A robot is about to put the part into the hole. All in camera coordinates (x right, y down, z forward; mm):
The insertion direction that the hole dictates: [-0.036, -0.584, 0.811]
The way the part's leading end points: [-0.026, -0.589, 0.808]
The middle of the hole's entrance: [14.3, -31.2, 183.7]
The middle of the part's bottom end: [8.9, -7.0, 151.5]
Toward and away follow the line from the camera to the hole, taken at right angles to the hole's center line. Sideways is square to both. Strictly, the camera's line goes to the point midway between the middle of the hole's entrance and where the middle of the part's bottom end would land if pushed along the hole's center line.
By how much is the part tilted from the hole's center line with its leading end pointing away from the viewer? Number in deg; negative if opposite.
0
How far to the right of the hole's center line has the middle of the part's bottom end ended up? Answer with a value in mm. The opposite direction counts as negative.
-6.8
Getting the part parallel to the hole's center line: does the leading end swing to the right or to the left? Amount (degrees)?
1° left
